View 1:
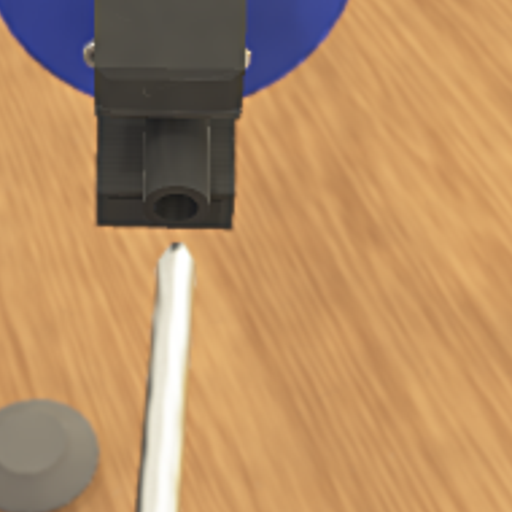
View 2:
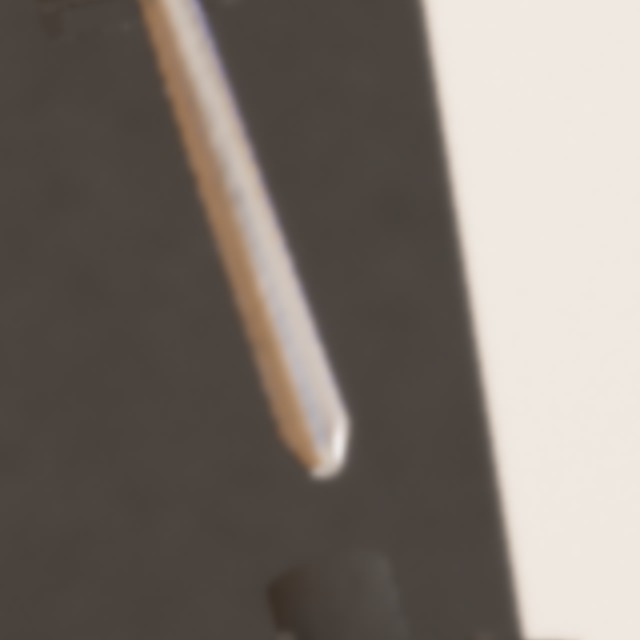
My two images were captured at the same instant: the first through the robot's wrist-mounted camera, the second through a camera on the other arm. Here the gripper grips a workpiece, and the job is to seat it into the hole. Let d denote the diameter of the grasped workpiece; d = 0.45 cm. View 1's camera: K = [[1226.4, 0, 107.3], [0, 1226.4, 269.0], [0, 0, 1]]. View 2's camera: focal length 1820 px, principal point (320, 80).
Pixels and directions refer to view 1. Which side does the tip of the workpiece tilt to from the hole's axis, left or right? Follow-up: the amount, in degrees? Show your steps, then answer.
Tip at (178, 246)
30 mm back along its center line: (158, 501)
If it were straight, that would be at (175, 495)
The difference has a component of 16.6 px left
At about 10.33 px/mm, that's 16.6 / 10.33 = 1.6 mm
Its back end leans asin(1.6 / 30) = 3° that way, so its tip points right
Final answer: Right, 3°
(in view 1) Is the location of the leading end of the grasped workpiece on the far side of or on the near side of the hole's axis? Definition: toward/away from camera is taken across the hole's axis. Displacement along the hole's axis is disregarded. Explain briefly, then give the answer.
View 1: tip at (178, 246), hole at (176, 207)
View 2: tip at (326, 469), hole at (326, 577)
Let g be the gap along the axis, d the offset away from view 1's camera, and s the offset to the right in view 1
s ≈ 0.3 mm
In view 1 it looks 4.3 mm out along the axis: 0.78 g + 0.63 d = 4.3
In view 2 it looks 1.8 mm across the axis (right is positive): -0.99 d + 0.11 s = 1.8
Solving: g = 7.0 mm, d = -1.8 mm
Final answer: Near side
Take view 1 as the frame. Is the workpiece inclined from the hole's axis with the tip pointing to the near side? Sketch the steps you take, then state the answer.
If it were straight, the workpiece would be seen about 53° from end-on
It's seen about 56° from end-on
Its back end leans 56 - 53 = 3° to the far side, so its tip points to the near side
Final answer: Yes
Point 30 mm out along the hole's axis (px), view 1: (173, 439)
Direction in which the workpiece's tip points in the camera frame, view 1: [0.09, -0.84, 0.54]
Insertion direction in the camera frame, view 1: [0.04, -0.81, 0.59]
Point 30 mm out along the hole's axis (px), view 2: (225, 184)
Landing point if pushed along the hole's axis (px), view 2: (353, 569)
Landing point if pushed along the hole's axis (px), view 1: (178, 198)
